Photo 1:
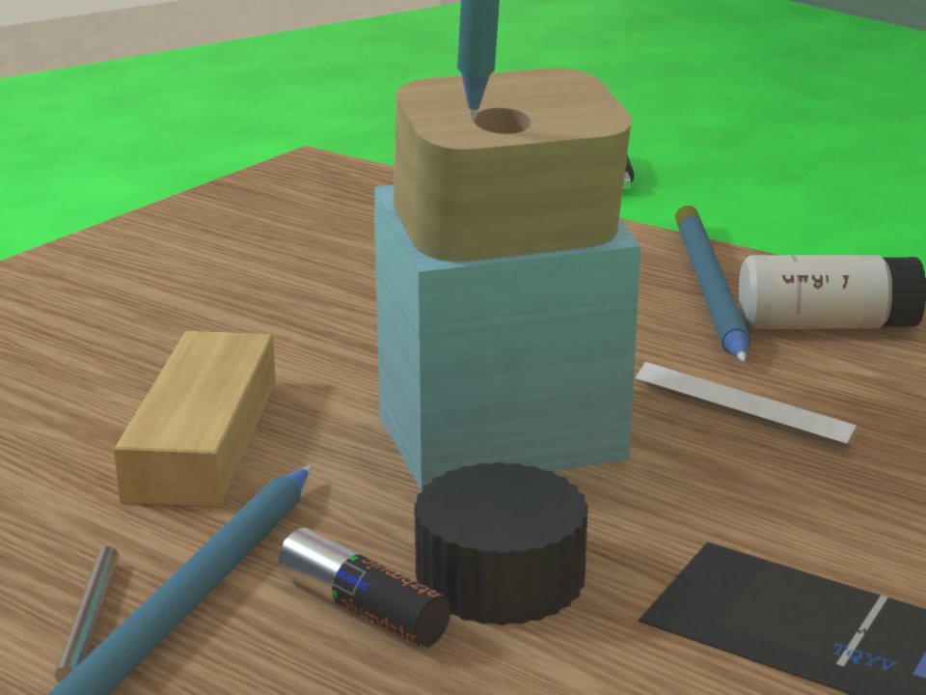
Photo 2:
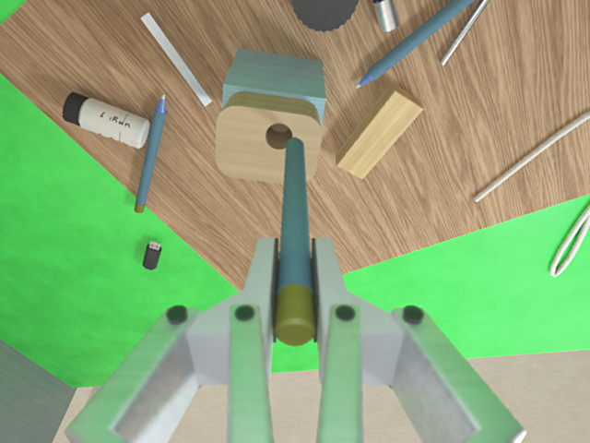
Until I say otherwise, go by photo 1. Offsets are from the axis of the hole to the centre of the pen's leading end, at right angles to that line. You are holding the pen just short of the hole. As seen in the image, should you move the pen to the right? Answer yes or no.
Yes
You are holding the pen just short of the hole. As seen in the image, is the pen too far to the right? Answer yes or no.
No
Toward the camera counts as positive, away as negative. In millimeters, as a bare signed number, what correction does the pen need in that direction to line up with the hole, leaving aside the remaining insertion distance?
-4.8
